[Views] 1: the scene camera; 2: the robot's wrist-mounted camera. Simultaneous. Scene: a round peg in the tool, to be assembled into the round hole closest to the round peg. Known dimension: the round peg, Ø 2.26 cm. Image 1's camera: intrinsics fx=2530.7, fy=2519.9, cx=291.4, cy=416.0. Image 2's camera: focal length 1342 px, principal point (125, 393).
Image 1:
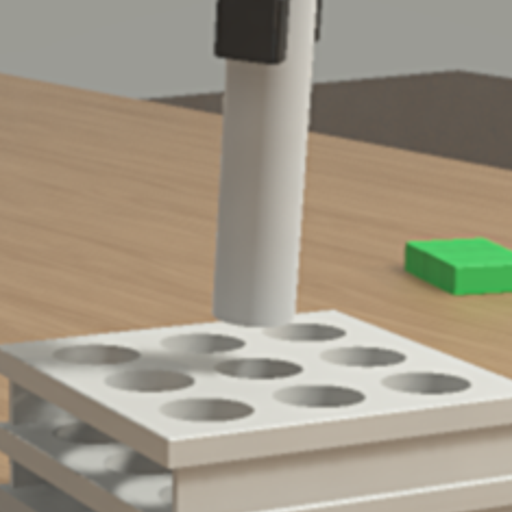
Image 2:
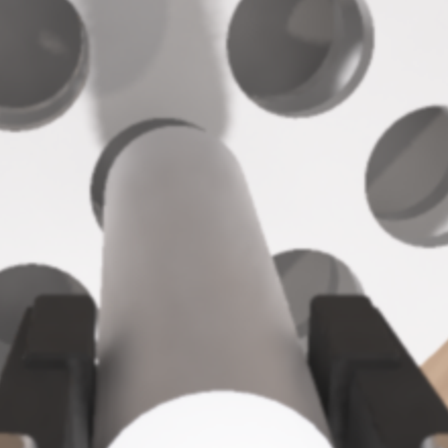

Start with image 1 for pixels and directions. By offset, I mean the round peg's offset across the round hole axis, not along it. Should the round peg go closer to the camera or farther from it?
Closer
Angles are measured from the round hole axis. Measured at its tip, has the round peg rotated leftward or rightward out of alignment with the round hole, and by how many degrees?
Leftward, 2°
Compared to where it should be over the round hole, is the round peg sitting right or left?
left
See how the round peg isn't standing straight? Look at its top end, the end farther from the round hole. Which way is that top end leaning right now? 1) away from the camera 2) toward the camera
2
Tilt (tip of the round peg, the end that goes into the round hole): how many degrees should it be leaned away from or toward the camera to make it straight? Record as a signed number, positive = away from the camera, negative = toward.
-5°
